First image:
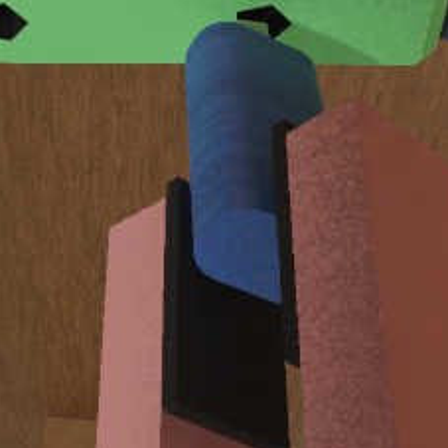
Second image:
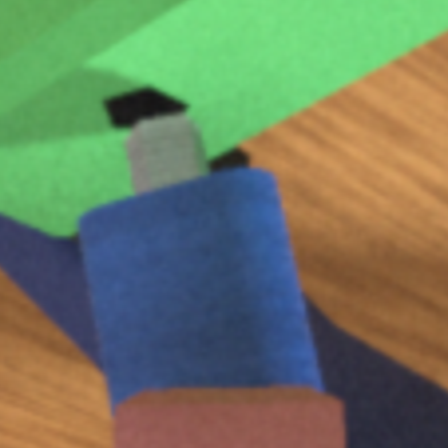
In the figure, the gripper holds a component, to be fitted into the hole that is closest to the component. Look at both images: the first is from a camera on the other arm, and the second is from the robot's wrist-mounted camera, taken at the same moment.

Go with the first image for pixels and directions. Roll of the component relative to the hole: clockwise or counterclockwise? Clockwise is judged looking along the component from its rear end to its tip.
Clockwise

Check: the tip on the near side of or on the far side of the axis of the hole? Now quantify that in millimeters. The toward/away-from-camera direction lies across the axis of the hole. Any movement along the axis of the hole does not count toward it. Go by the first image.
Near side, 0.2 mm

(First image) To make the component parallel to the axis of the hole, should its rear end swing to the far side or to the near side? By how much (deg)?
Far side, 17°

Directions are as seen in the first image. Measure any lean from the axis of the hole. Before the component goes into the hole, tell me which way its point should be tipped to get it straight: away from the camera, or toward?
Toward

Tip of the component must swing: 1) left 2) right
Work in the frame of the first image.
2

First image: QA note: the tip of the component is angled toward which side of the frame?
Left

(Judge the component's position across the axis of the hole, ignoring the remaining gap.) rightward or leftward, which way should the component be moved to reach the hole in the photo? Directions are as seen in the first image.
rightward

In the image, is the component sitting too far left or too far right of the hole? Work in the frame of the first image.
Left

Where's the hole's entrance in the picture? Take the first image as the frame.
(261, 23)

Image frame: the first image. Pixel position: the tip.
(246, 38)

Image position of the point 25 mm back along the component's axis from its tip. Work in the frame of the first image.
(271, 221)

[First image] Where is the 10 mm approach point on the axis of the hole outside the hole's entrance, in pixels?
(265, 108)

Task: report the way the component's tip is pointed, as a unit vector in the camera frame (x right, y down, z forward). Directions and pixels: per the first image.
[-0.03, -0.49, 0.87]

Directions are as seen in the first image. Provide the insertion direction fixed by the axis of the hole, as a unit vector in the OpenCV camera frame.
[0.00, -0.72, 0.70]

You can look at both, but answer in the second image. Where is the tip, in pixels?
(162, 127)

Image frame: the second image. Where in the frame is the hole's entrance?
(144, 110)

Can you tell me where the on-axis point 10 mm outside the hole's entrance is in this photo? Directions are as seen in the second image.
(144, 252)

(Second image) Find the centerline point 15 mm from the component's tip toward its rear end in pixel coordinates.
(210, 365)

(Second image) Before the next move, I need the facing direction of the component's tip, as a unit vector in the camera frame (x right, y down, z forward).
[-0.20, -0.90, 0.38]

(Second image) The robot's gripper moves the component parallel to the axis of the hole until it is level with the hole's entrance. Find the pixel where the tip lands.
(162, 101)

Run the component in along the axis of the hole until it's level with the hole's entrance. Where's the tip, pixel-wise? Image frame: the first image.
(246, 23)

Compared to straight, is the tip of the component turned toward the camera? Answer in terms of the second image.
Yes

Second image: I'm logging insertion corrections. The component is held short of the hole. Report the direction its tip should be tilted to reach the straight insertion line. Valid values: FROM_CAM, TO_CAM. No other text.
FROM_CAM

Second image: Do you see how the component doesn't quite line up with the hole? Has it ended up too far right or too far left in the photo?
It's ended up too far right.
